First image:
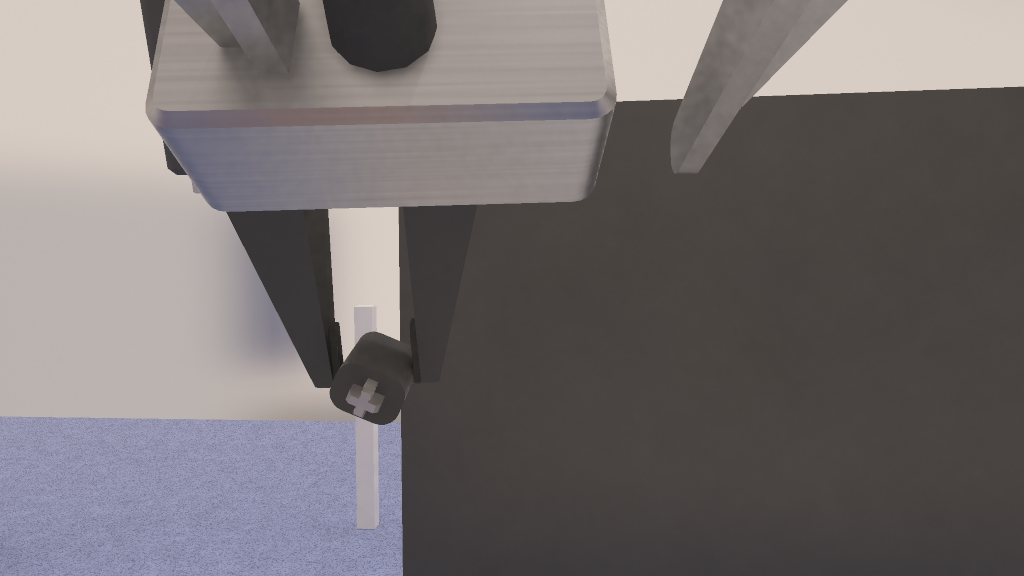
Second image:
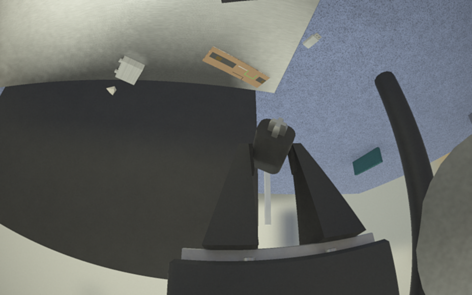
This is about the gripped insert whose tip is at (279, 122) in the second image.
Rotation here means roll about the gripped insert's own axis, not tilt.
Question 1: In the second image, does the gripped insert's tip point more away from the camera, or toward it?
Toward
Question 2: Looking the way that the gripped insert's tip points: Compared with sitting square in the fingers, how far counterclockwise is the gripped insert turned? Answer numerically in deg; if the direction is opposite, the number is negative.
26
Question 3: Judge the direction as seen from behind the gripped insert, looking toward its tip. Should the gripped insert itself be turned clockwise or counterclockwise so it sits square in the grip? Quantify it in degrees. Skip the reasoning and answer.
26° clockwise
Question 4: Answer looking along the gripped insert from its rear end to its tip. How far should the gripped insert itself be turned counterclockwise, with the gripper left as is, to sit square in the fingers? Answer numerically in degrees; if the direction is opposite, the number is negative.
-26
